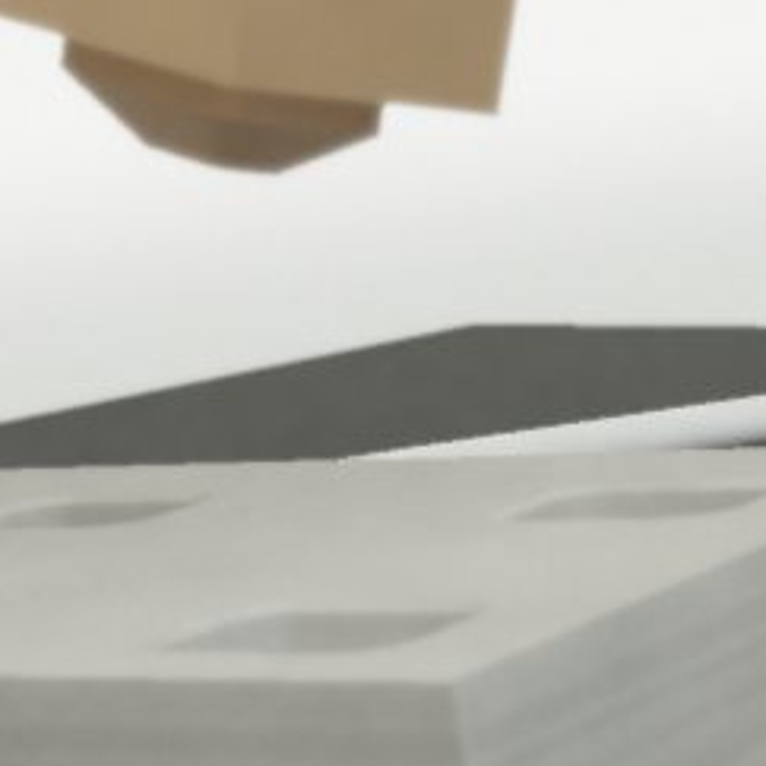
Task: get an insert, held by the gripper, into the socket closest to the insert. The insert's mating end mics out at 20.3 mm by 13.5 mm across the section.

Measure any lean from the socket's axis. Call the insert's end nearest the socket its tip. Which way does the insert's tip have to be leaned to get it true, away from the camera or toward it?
Toward

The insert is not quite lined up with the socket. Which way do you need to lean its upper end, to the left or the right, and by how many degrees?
To the left, 17.1°

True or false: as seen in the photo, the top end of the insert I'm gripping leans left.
False

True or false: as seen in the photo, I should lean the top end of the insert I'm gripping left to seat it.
True

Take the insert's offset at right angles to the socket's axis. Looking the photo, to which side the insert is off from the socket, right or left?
Left

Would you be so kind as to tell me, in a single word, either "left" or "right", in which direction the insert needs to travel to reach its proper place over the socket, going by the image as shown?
right
